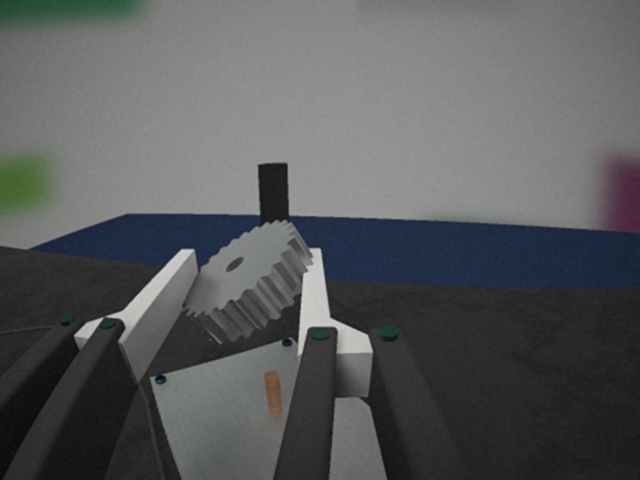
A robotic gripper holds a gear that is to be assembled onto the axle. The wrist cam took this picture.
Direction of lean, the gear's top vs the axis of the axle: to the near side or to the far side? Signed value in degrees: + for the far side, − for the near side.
-7

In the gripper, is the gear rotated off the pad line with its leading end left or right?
Right

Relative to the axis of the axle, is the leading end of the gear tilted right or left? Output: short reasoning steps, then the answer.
Leading end at [255, 290]
10 mm back along its center line: [239, 270]
If it were straight, that would be at [253, 264]
The difference has a component of 14.3 px left
At about 2.84 px/mm, that's 14.3 / 2.84 = 5.0 mm
Its top leans asin(5.0 / 10) = 30° that way, so its leading end points right
So: Right
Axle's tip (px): [271, 375]
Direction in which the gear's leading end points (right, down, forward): [0.49, 0.76, 0.43]
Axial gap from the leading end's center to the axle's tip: 38.9 mm
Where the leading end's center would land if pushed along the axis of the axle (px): [264, 375]
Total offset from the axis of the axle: 2.8 mm
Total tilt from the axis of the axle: 31 deg
